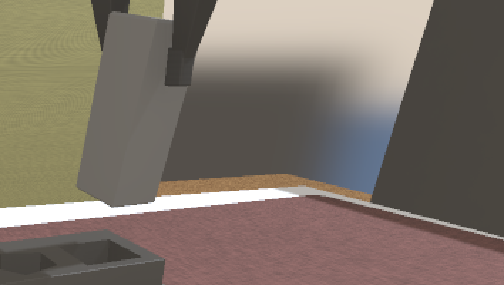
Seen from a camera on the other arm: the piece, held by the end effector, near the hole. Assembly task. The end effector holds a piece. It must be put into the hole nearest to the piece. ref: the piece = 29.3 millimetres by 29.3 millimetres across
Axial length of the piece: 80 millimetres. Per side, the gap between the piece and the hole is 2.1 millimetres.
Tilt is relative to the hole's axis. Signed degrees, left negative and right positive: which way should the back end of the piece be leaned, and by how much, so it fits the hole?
-8°

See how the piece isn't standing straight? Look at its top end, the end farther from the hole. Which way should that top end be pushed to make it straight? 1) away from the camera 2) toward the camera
1

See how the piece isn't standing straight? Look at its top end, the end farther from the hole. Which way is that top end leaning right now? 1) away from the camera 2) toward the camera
2

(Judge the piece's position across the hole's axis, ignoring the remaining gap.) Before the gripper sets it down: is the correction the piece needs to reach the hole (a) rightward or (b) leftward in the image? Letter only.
b

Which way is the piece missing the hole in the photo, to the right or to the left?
It's missing it to the right.
